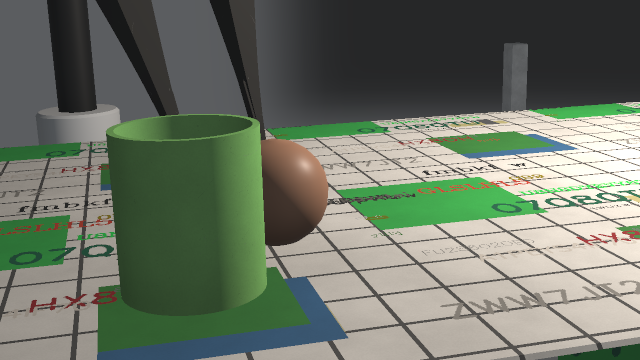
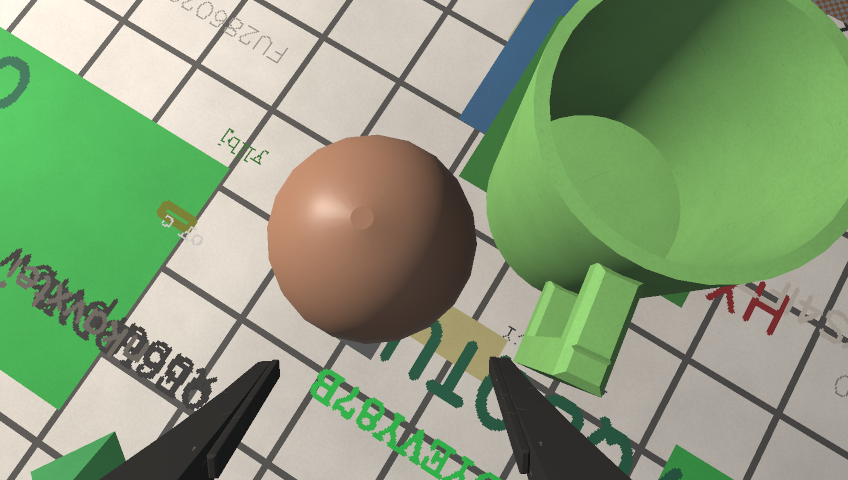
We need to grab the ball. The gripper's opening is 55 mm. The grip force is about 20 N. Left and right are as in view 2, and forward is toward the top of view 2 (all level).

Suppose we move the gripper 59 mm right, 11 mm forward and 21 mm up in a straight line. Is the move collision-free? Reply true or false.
false
